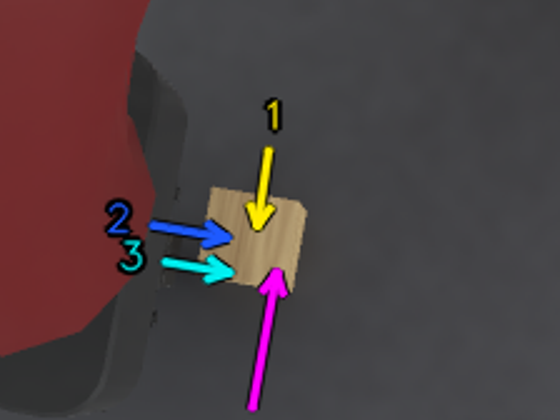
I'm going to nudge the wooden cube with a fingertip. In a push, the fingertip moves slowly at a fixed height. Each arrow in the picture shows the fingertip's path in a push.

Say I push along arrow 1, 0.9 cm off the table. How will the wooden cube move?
It slides along with almost no turn.
